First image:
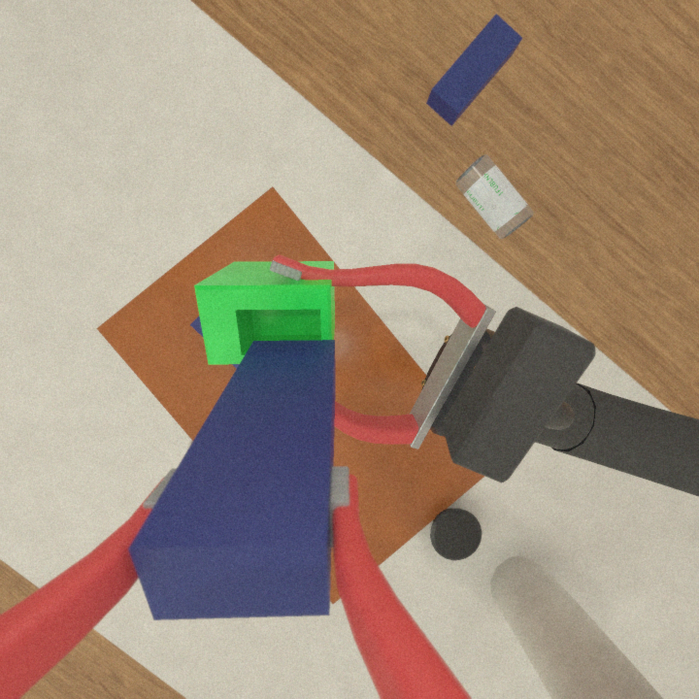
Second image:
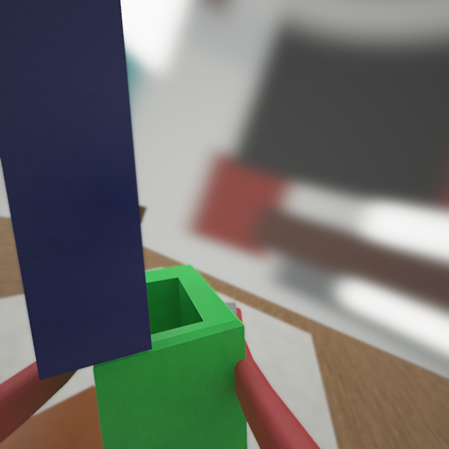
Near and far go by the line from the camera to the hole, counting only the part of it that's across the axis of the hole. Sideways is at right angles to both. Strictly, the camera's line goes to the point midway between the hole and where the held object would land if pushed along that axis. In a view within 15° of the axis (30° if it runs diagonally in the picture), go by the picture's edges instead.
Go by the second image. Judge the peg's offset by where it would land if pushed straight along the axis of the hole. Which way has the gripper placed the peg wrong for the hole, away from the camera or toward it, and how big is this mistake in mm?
Toward the camera, 6.4 mm.
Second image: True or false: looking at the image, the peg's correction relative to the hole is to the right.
True
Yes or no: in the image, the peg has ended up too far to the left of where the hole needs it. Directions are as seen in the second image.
Yes
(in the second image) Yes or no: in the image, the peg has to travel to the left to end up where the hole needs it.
No
